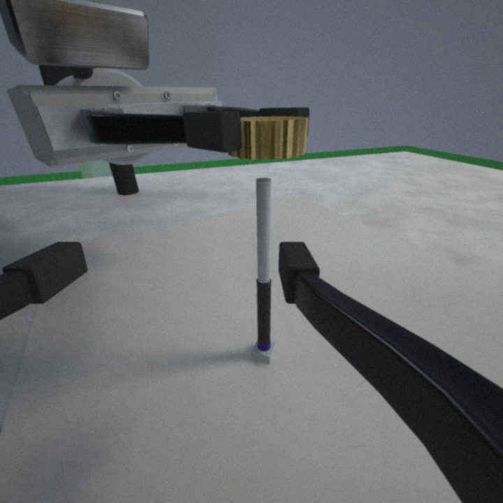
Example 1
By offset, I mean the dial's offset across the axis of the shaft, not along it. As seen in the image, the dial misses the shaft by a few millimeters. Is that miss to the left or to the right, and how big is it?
To the right, 1 mm
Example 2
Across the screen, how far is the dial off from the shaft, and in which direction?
1 mm to the right
